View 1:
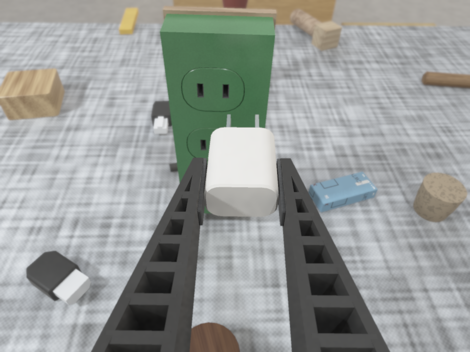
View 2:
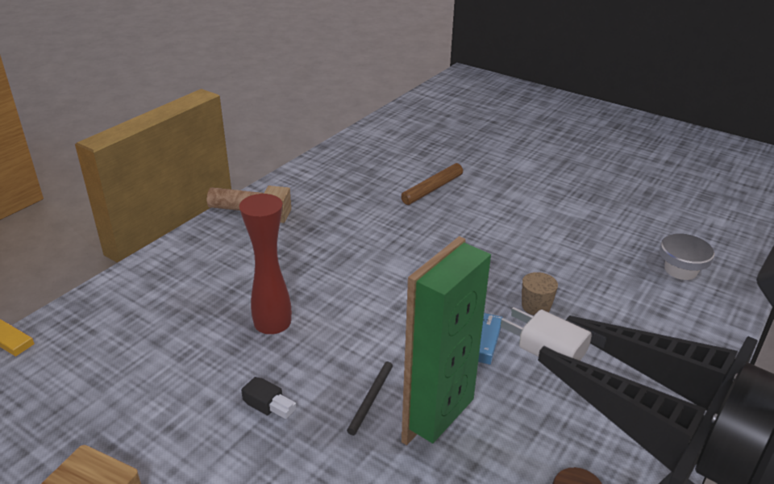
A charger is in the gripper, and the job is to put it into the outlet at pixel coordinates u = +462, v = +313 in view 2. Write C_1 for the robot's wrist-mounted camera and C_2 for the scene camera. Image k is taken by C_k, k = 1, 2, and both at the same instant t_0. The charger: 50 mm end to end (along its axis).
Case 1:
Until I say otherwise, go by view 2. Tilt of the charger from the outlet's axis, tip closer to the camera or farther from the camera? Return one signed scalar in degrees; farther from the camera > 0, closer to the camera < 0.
0.8
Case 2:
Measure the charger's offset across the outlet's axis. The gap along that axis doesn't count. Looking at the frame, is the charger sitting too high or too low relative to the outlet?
Too high
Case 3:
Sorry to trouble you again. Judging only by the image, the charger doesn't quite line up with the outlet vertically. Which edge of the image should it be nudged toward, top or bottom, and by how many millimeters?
Bottom, 10.0 mm
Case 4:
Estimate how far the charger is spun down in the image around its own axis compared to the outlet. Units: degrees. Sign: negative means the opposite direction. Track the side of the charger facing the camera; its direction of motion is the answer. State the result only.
1.9
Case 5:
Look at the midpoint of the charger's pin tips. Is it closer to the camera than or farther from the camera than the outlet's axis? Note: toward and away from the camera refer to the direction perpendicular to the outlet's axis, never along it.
Farther
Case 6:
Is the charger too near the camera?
No
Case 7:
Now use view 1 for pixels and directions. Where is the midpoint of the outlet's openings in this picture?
(213, 90)
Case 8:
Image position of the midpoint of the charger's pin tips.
(242, 119)
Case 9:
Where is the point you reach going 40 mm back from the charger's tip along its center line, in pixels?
(241, 182)
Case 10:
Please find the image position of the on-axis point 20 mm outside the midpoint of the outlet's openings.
(210, 114)
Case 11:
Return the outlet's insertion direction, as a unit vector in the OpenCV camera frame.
[0.02, -0.72, 0.70]
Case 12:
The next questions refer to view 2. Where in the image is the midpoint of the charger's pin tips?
(506, 316)
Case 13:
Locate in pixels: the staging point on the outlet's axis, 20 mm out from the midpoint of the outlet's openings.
(490, 327)
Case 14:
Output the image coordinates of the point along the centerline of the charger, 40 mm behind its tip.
(565, 345)
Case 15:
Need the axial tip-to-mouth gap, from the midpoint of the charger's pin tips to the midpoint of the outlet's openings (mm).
22.2 mm
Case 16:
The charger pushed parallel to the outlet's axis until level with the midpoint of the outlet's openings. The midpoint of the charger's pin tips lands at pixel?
(475, 302)
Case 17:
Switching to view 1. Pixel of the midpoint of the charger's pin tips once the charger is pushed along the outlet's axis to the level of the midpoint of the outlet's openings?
(243, 92)
